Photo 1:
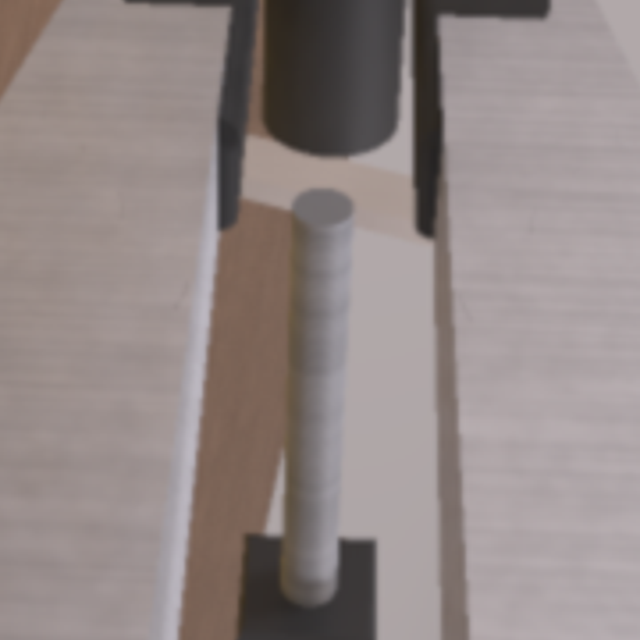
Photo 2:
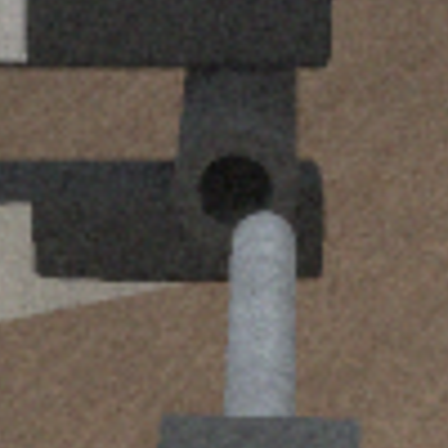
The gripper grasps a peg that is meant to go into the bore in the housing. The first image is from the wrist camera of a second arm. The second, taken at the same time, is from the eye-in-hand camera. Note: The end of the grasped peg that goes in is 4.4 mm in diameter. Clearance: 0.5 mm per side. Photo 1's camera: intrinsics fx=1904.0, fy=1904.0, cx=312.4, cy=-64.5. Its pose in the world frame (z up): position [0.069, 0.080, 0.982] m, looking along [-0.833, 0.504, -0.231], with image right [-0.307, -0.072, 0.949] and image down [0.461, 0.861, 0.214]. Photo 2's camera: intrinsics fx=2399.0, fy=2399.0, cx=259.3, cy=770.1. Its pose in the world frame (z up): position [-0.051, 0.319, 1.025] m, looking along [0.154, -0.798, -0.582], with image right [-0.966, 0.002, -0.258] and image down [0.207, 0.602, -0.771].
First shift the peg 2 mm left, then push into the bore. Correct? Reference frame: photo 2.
Yes. It's already straight, so go ahead.
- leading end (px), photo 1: (323, 206)
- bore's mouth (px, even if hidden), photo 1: (330, 117)
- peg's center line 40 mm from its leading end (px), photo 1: (307, 603)
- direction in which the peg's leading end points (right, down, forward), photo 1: [0.03, -0.87, -0.49]
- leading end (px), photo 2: (264, 243)
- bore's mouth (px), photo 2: (235, 190)
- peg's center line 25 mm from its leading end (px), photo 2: (260, 401)
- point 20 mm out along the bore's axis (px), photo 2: (229, 302)
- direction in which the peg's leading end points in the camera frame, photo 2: [0.01, -0.57, 0.82]
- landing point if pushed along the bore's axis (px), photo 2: (265, 194)
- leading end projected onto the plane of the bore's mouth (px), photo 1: (327, 98)
